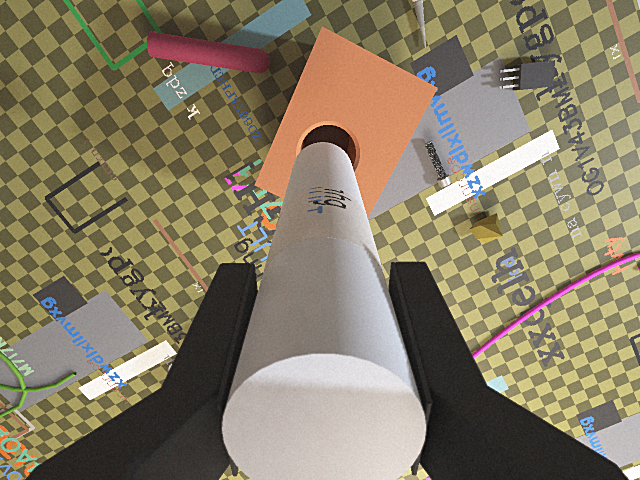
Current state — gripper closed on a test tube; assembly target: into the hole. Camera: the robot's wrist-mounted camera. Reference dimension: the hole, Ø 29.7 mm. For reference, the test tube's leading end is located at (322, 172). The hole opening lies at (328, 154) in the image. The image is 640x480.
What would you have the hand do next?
Tilt the test tube's tail end 4° toward the top of the picture, pivoting on its tip. Shift the test tube 3 mm to the right and 3 mm toward the top of the picture. Then guide it straight in.
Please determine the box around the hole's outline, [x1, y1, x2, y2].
[299, 125, 356, 182]
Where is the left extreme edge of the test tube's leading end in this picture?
(295, 171)
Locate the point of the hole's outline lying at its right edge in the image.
(356, 154)
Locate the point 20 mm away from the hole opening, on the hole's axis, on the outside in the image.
(328, 159)
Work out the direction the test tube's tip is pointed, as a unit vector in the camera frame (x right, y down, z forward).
[0.00, -0.40, 0.92]
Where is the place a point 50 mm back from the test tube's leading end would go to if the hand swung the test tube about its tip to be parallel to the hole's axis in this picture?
(323, 199)
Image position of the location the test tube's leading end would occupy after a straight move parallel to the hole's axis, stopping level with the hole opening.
(322, 159)
